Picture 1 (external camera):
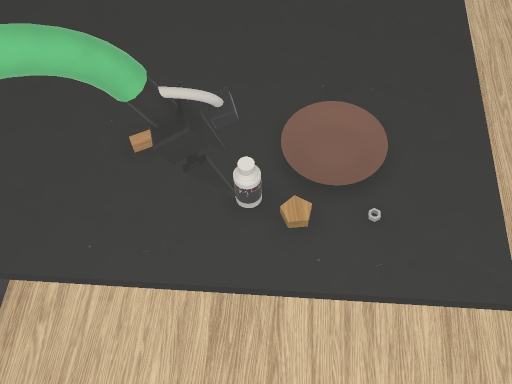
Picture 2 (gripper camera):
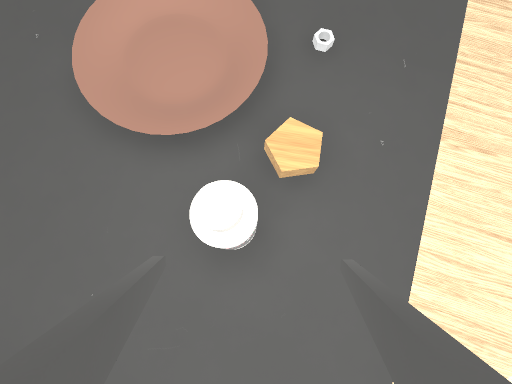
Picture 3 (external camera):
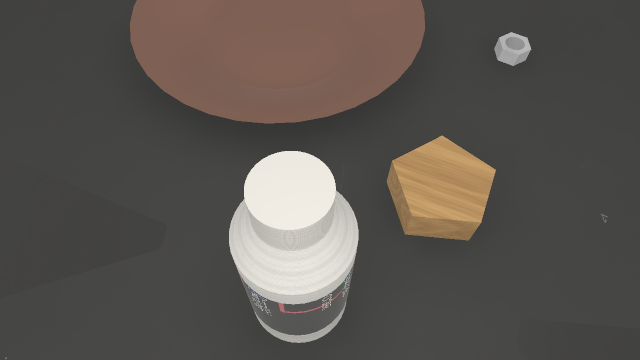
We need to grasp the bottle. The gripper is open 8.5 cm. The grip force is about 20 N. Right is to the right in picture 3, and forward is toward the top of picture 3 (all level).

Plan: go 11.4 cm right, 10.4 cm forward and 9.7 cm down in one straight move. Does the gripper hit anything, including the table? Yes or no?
Yes
